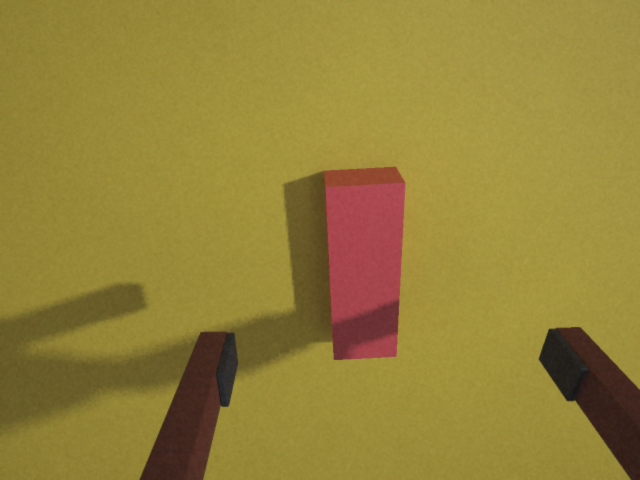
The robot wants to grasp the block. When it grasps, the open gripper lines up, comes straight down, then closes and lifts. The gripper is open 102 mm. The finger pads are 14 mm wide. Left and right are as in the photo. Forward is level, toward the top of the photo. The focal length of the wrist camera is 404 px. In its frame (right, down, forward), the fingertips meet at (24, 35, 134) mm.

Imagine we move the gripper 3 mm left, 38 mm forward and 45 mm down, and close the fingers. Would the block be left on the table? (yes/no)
no

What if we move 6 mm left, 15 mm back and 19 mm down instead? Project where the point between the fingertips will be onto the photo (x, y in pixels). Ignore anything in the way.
(362, 342)

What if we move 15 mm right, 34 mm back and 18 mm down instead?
(411, 377)
